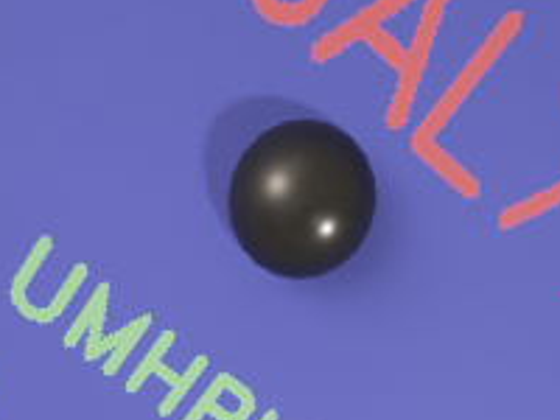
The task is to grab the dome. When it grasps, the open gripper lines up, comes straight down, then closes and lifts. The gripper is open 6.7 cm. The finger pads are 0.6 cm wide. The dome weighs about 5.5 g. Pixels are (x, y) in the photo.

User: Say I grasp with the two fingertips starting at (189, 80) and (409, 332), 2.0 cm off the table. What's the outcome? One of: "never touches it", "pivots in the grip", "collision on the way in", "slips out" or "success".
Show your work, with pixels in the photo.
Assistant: Way in: clear.
Between the pads: nothing. They close 0.3 cm short of it.
Answer: never touches it
